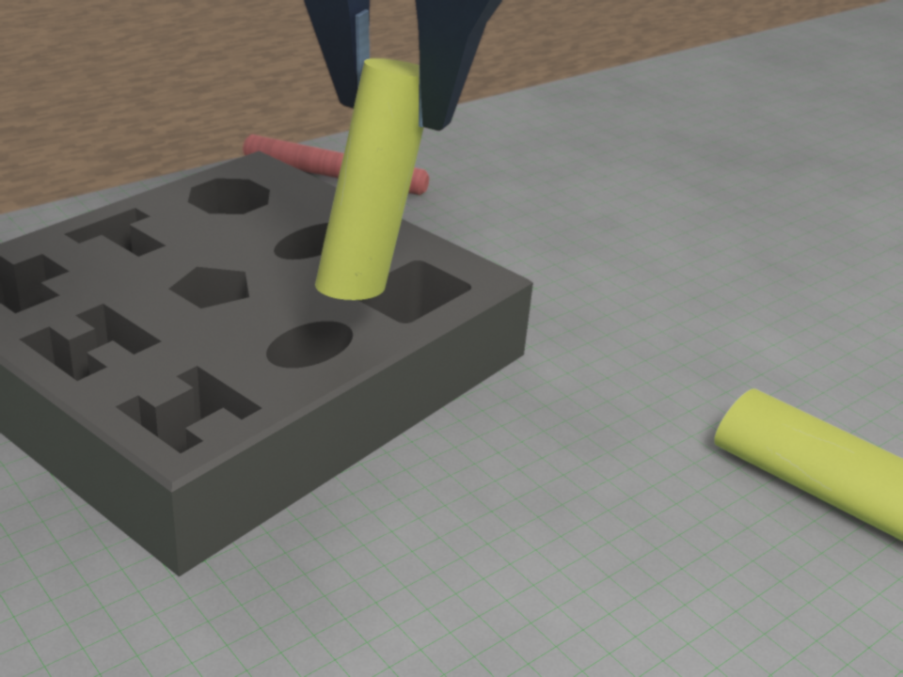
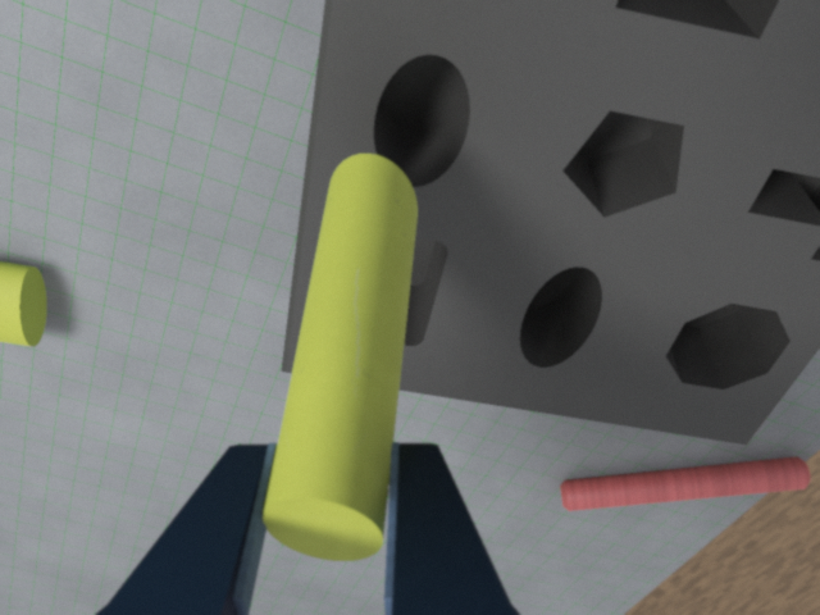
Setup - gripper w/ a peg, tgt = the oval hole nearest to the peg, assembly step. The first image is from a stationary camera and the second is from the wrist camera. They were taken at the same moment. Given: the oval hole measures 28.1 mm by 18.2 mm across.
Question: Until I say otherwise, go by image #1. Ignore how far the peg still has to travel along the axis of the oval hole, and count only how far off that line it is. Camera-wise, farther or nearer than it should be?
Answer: Farther

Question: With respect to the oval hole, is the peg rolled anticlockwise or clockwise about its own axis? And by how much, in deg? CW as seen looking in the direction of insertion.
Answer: 13 deg anticlockwise

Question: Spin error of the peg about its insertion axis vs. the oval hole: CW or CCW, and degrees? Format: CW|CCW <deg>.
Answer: CCW 13

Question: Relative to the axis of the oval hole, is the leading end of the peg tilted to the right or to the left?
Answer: left

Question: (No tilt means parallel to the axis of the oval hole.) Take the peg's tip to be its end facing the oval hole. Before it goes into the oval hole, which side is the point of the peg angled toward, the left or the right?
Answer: It's angled toward the left.

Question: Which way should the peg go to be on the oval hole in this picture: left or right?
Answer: left

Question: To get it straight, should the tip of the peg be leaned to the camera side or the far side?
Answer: Lean it 11° to the far side.
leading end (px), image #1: (350,285)
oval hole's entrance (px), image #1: (310,343)
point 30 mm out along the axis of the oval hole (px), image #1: (310,249)
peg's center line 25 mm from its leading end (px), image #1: (371,197)
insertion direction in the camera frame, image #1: [-0.07, 0.83, 0.55]
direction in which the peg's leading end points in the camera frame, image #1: [-0.25, 0.90, 0.36]
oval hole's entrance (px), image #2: (421,125)
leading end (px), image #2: (373,206)
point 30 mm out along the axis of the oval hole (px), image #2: (417,208)
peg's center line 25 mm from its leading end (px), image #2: (356,321)
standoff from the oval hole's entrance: 18.4 mm
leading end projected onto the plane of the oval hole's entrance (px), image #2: (379,157)
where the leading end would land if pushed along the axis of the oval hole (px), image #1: (349,341)
